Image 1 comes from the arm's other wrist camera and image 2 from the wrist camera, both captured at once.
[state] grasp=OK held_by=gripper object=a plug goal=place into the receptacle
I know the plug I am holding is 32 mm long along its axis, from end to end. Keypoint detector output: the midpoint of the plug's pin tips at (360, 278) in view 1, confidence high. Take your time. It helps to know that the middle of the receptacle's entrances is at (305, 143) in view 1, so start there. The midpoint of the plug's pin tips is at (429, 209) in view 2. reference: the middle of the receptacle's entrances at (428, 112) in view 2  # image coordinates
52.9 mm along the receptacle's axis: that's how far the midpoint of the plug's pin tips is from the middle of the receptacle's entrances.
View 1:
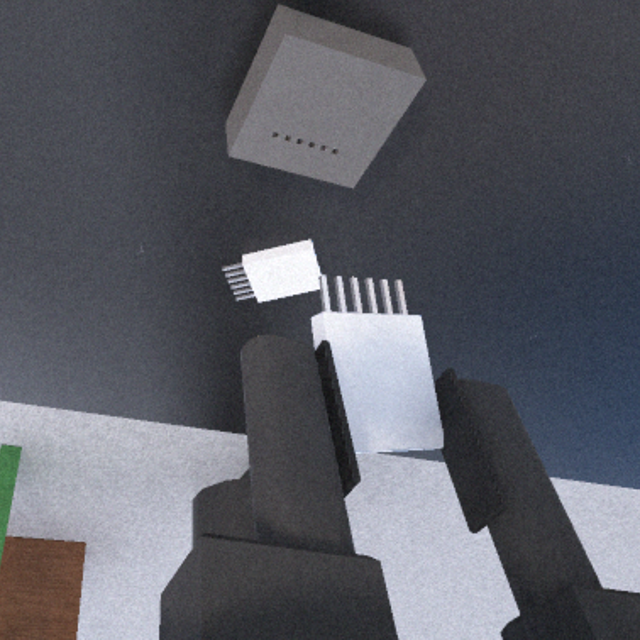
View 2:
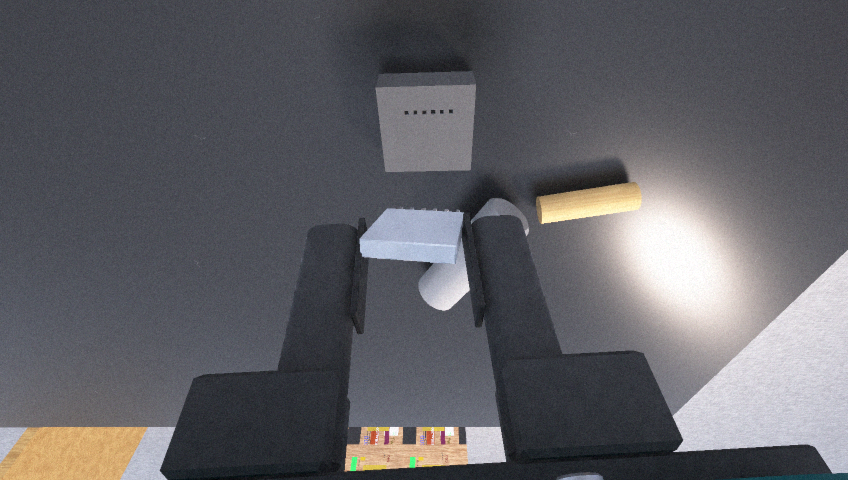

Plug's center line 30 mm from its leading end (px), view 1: (385, 437)
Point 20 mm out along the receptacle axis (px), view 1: (317, 194)
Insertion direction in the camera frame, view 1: [-0.04, -0.71, 0.70]
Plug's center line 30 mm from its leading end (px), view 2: (408, 247)
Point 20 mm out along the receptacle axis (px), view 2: (428, 135)
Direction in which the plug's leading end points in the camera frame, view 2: [0.17, -0.36, 0.92]
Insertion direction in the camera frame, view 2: [0.01, -0.68, 0.74]
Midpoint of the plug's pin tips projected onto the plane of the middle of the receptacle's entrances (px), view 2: (428, 130)
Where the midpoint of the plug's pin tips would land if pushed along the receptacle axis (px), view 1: (319, 121)

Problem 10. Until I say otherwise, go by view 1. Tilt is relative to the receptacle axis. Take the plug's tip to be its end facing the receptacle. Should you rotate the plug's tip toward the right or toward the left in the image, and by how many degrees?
Toward the left, 5.2°

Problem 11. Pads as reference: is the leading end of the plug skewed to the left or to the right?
Left

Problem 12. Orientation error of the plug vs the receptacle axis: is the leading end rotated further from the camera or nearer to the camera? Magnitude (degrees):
Nearer, 22.1 degrees

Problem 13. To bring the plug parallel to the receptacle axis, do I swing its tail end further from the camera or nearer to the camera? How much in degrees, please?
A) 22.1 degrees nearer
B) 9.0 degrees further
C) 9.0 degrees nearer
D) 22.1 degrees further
A

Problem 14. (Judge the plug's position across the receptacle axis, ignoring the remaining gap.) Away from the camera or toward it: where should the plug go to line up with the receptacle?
Away from it

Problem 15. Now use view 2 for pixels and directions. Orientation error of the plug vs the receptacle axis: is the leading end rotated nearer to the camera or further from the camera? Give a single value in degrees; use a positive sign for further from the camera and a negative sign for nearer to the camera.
20.9
